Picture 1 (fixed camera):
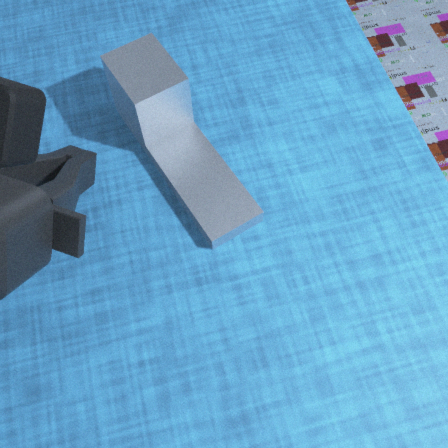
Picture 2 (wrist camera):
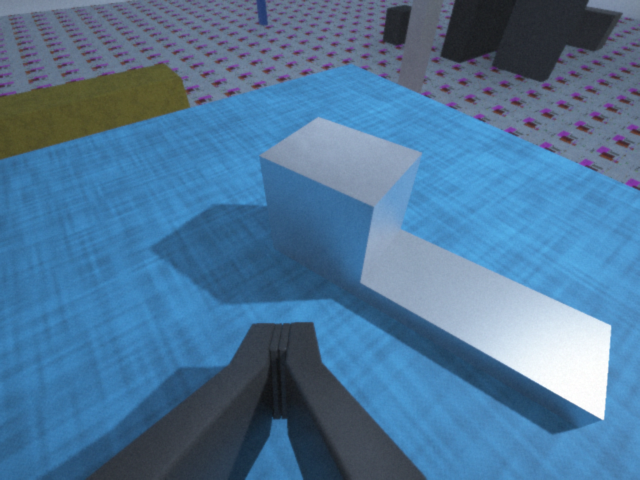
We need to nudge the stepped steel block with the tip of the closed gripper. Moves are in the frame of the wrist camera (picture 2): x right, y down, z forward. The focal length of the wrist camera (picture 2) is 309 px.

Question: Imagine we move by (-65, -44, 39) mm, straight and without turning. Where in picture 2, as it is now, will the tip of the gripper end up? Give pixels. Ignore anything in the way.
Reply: (153, 229)

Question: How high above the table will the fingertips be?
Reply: 20 mm

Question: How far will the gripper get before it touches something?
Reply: All the way
